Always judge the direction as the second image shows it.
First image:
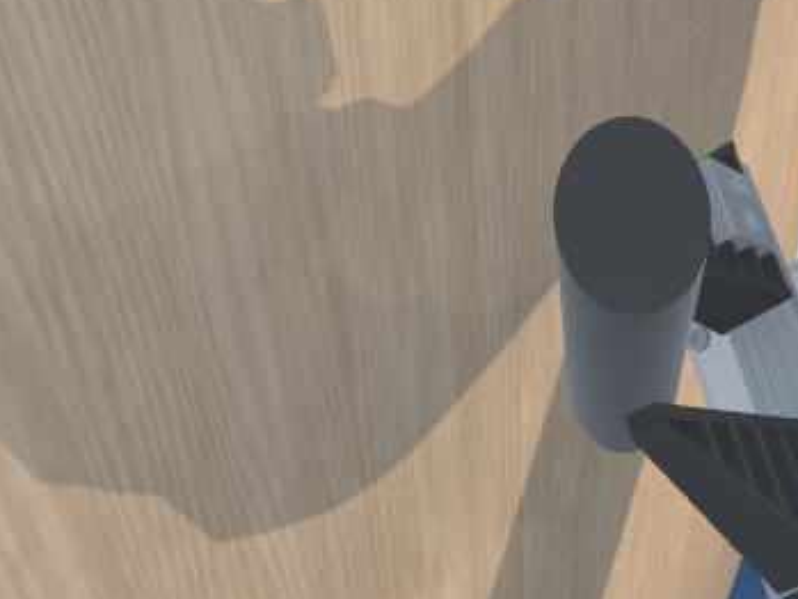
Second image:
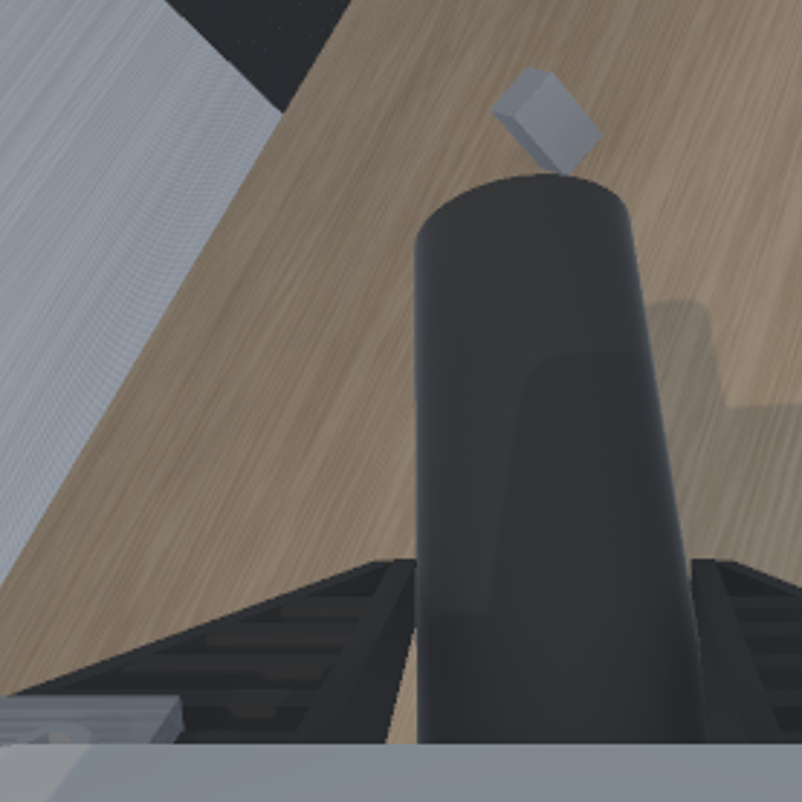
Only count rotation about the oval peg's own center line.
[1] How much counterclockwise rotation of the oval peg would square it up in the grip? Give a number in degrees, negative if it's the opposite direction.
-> -13

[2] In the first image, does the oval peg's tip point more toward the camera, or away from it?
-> toward

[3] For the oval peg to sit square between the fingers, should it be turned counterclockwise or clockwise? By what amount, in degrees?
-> clockwise, 13 degrees
